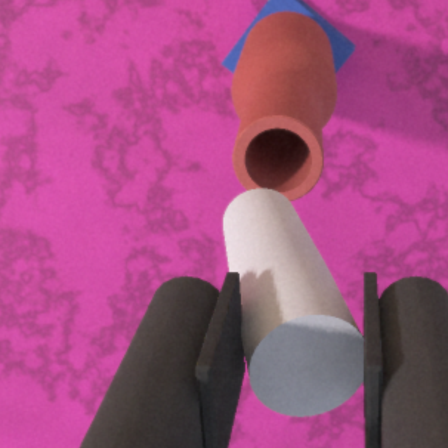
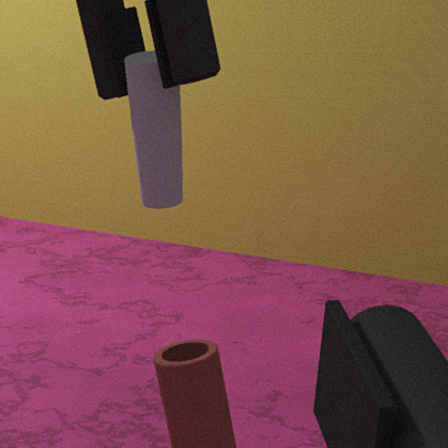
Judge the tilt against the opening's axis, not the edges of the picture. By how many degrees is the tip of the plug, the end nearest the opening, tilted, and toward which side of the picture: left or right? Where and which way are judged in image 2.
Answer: 6° to the left

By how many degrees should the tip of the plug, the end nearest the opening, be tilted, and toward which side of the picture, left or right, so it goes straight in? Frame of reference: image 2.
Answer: 6° to the right

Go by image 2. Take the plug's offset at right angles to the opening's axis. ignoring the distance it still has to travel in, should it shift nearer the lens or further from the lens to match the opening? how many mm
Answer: nearer the lens, 4 mm

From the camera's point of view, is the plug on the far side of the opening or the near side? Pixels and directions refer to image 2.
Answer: The far side

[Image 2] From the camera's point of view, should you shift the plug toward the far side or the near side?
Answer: The near side

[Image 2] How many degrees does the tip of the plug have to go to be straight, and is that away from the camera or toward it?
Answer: 9°, toward the camera

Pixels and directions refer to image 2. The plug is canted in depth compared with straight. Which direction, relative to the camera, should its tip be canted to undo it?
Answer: Toward the camera

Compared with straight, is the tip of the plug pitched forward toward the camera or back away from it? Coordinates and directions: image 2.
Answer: The tip is pitched back away from the camera.

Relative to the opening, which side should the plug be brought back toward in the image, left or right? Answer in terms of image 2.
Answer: Left
